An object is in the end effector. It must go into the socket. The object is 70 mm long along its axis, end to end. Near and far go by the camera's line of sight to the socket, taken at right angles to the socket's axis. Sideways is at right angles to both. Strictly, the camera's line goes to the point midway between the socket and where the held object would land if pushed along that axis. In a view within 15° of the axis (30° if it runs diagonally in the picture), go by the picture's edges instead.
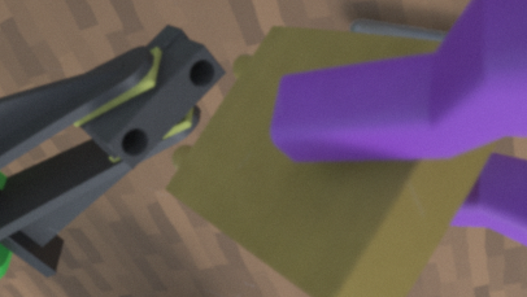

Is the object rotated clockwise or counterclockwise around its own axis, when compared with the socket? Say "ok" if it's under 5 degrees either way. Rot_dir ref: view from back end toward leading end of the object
counterclockwise

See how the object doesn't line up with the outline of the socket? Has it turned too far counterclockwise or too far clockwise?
counterclockwise

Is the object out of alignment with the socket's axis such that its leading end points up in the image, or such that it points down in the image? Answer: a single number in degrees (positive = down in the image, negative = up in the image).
3.8

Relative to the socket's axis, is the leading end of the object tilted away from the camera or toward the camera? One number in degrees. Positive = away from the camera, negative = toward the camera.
6.4

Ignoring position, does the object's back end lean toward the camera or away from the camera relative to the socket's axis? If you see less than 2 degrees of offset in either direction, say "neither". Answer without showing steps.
toward

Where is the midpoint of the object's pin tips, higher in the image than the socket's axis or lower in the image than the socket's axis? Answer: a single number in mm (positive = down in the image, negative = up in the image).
-4.5

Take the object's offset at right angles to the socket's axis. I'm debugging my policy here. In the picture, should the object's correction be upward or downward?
Downward

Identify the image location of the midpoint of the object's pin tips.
(213, 111)

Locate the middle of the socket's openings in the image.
(168, 107)

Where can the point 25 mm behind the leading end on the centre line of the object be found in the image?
(269, 132)

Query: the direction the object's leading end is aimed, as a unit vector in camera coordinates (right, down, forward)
[-0.46, -0.26, 0.85]

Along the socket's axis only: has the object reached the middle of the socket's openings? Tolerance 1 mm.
no

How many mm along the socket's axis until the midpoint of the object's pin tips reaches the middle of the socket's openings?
20.8 mm
